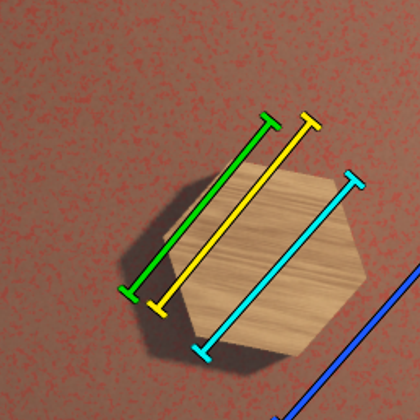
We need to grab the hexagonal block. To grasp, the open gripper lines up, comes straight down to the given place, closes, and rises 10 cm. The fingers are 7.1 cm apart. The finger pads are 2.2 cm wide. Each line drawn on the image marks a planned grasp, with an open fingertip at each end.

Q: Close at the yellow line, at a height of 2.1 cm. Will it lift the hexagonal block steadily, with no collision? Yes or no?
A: No
